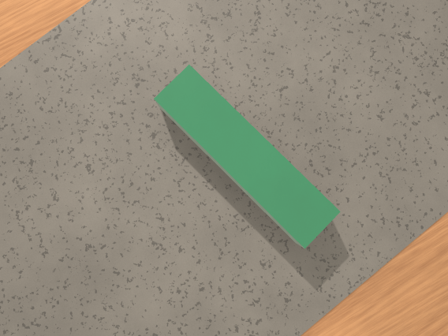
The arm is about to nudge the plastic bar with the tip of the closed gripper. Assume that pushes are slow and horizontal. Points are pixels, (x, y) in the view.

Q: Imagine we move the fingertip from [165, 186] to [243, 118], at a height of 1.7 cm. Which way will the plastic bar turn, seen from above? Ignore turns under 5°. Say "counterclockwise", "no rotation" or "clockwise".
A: clockwise
